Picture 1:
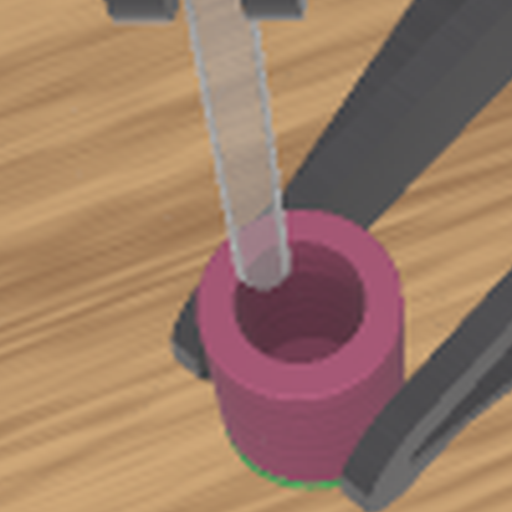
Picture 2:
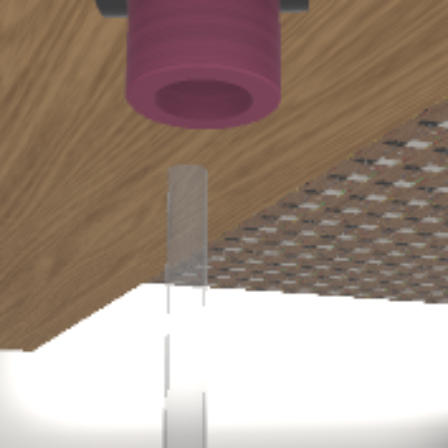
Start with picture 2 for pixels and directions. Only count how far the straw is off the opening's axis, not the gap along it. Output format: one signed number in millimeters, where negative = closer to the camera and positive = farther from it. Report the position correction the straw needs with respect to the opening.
-2.8

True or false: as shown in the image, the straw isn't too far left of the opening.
False

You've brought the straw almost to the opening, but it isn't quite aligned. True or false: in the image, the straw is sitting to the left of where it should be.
True
